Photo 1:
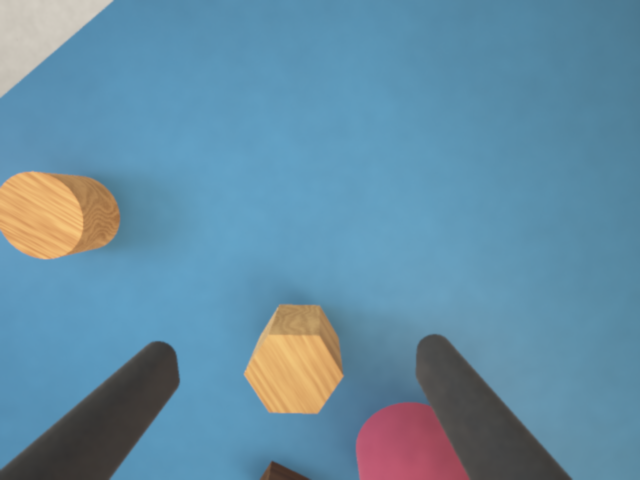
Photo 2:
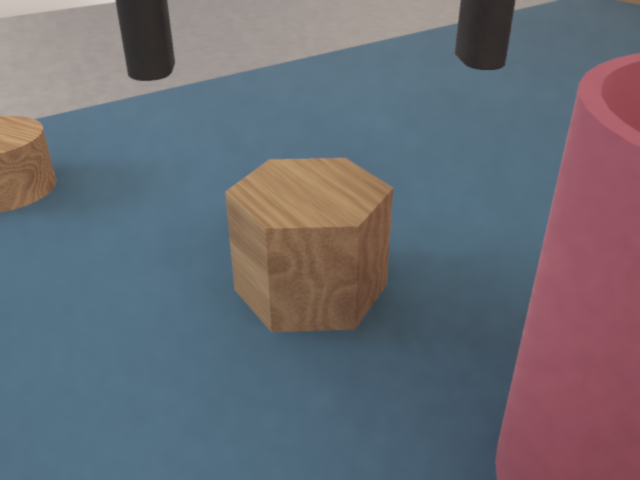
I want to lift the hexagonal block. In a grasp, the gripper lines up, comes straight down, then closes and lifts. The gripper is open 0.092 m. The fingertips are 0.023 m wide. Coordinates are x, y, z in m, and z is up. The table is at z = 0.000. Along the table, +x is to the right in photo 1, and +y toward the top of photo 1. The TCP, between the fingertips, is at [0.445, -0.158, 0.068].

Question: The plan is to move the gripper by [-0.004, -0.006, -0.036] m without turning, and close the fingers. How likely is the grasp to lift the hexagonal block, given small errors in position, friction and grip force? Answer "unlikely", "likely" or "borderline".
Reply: borderline

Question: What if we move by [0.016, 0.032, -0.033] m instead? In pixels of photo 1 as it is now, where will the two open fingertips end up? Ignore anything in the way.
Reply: [242, 266] and [428, 261]

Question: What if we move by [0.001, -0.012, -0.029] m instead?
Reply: [213, 352] and [395, 348]
